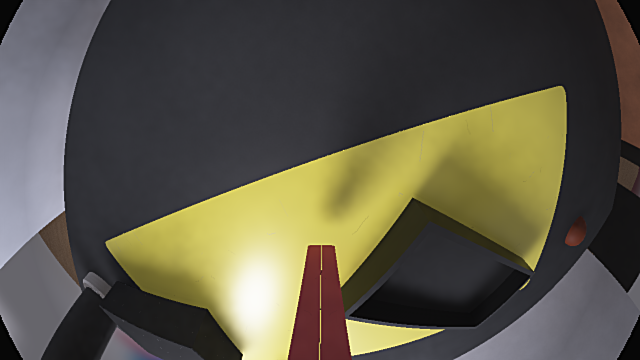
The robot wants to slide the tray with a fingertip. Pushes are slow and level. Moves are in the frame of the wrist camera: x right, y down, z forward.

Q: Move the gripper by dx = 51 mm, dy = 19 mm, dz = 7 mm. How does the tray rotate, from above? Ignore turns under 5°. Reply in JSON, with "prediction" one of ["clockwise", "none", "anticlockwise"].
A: {"prediction": "none"}
